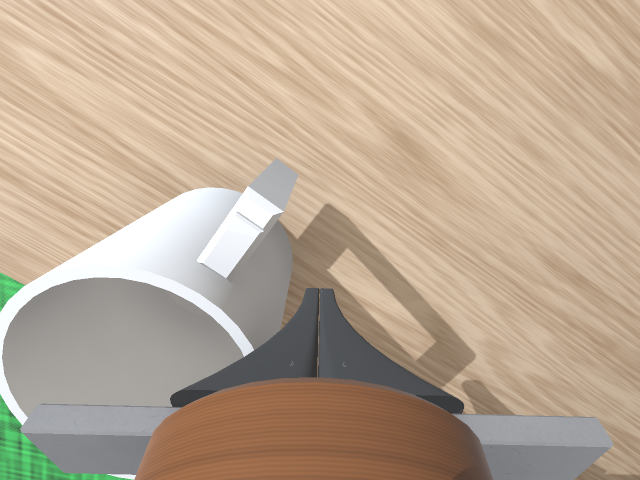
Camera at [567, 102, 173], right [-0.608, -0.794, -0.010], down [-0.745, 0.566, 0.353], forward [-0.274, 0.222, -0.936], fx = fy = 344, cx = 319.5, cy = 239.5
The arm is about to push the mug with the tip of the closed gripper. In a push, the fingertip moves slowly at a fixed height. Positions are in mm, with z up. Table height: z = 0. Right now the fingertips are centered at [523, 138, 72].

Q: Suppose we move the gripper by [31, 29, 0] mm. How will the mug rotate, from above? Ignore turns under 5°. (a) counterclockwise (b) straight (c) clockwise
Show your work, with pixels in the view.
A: The push goes from [319, 293] to [191, 272].
In the view, it goes mostly left.
The center of mass is at [201, 286]. Projected to the push's height, it's at [171, 329].
The push's line passes above the center of mass.
Pushing left, above the center of mass, turns it counterclockwise.
Answer: a
